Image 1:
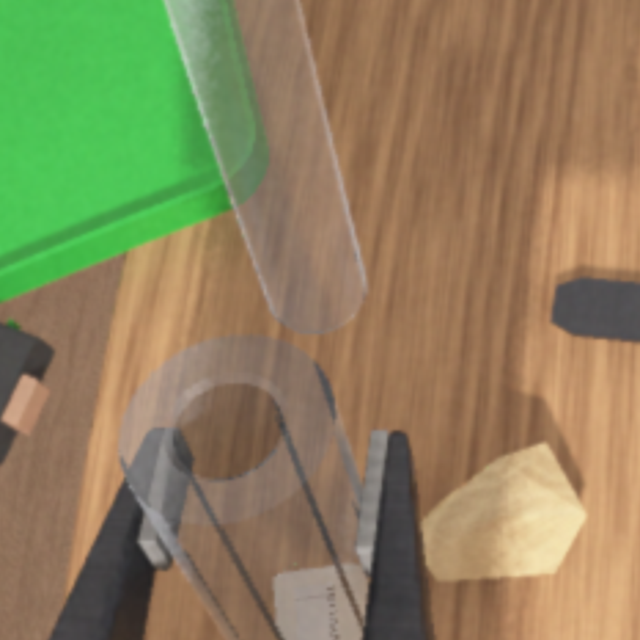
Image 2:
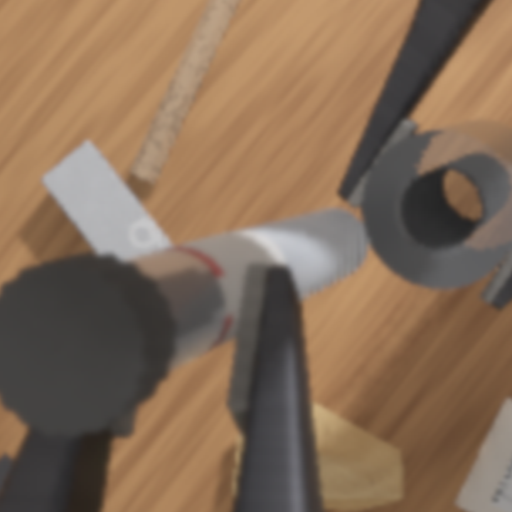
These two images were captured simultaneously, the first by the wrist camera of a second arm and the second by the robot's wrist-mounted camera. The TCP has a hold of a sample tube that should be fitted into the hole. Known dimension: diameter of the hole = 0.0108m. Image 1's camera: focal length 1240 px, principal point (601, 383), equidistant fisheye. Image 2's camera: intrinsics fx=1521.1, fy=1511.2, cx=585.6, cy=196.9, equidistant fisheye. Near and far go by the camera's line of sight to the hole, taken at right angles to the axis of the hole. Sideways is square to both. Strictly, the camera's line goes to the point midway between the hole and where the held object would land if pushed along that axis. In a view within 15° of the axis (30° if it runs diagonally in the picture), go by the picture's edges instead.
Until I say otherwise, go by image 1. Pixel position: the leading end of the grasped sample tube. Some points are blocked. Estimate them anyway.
(319, 297)

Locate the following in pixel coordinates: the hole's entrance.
(225, 425)

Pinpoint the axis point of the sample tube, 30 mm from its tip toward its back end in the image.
(248, 56)

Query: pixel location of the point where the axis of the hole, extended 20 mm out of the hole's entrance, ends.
(164, 285)

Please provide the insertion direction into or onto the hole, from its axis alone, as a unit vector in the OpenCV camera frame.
[0.01, 0.58, 0.81]

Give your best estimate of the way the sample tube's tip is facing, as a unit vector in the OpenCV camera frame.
[0.01, 0.55, 0.84]

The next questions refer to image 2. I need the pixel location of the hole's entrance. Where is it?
(440, 210)

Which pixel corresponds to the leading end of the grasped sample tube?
(333, 243)

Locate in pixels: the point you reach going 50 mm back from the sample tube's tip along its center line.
(240, 279)

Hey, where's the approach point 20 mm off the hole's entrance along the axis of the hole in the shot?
(416, 224)

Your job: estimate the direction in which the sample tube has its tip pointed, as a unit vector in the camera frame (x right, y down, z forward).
[0.02, -0.04, 1.00]

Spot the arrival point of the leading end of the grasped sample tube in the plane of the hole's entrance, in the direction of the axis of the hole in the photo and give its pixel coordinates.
(341, 239)

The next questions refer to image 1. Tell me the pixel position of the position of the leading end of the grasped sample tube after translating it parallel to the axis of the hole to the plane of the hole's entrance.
(329, 331)

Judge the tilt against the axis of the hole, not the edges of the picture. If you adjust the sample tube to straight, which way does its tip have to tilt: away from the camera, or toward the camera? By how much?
Toward the camera, 2 degrees

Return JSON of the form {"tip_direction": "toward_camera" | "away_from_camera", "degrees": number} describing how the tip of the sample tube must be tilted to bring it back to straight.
{"tip_direction": "toward_camera", "degrees": 2}

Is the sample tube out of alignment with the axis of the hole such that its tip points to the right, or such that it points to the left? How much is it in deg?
right, 1°

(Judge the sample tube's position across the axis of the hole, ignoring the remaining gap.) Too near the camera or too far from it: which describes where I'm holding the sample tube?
Too far from it.

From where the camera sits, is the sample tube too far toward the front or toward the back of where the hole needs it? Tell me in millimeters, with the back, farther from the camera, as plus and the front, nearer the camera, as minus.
+6 mm

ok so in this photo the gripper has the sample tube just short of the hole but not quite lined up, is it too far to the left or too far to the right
too far to the right

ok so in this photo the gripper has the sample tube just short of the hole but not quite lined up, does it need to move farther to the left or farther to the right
farther to the left
